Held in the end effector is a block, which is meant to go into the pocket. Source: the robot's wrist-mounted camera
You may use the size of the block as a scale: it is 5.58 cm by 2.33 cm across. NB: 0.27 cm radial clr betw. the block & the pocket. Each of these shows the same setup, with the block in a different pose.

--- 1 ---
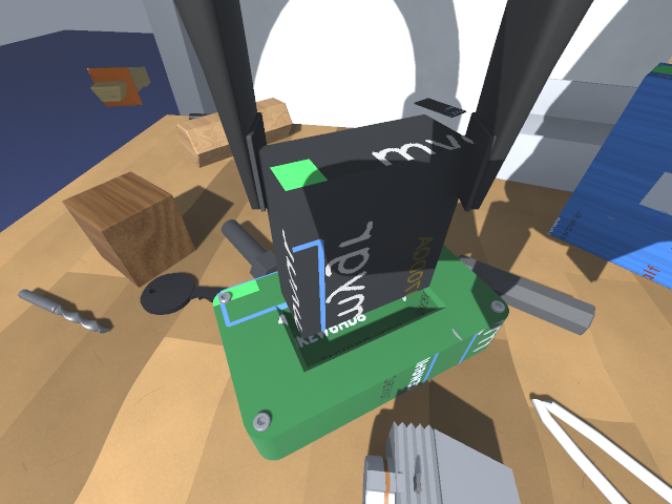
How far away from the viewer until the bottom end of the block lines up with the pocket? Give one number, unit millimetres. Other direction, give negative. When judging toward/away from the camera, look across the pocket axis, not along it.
-1
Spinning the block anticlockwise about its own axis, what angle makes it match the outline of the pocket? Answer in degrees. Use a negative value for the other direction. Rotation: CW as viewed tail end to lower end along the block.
0.0
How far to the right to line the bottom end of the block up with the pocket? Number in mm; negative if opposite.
+3
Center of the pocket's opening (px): (361, 306)

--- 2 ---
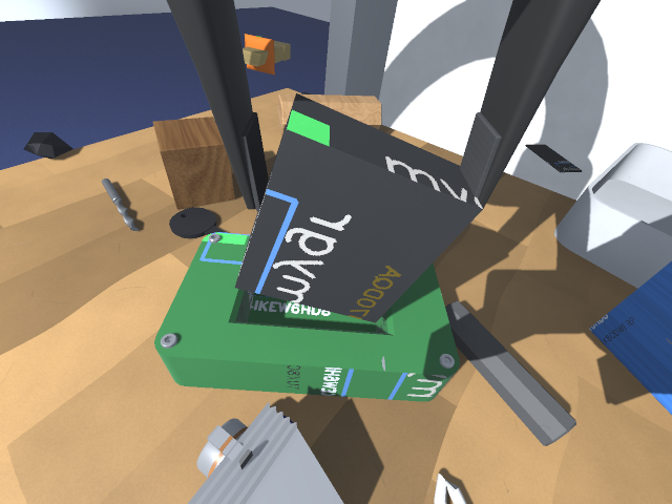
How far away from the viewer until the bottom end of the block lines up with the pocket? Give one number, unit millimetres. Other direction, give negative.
+2
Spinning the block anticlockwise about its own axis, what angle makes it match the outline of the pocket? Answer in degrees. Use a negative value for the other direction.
-1.2
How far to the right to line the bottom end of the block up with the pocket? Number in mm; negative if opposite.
+2
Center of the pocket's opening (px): (315, 295)

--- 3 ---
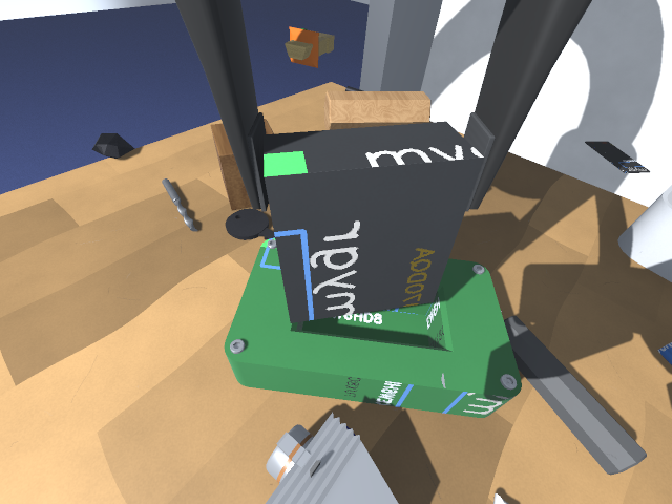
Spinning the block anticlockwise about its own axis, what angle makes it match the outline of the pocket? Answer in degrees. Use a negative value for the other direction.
-15.8
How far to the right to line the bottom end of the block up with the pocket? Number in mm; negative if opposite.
+8
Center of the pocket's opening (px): (372, 306)

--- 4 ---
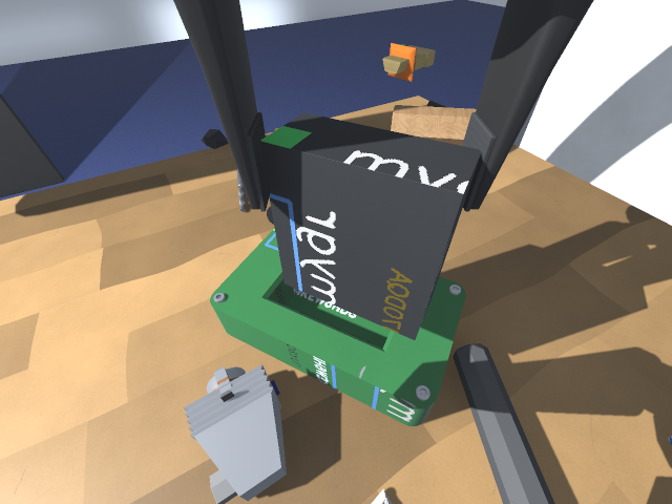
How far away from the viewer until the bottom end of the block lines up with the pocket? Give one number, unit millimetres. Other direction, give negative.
+14
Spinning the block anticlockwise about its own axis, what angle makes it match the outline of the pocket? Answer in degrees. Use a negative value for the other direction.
+0.9
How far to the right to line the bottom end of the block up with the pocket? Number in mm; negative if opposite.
-10
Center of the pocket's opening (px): (335, 296)

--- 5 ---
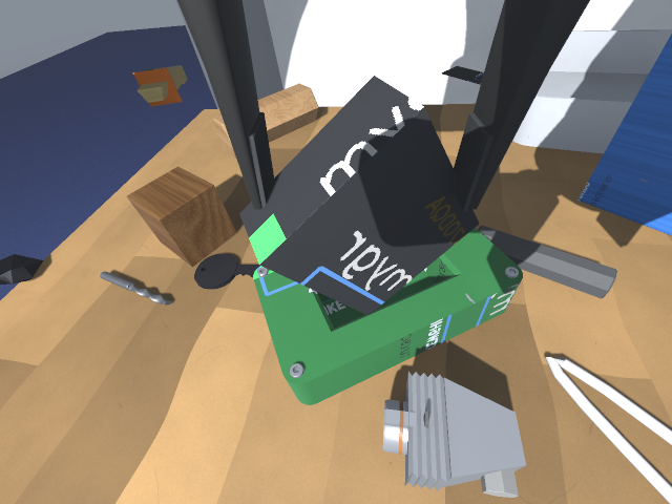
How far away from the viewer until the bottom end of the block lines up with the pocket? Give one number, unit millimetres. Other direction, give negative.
+2
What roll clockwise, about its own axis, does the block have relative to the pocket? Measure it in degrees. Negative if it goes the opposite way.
-1.3
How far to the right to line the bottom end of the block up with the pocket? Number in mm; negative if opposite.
-10
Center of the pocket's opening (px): (381, 275)
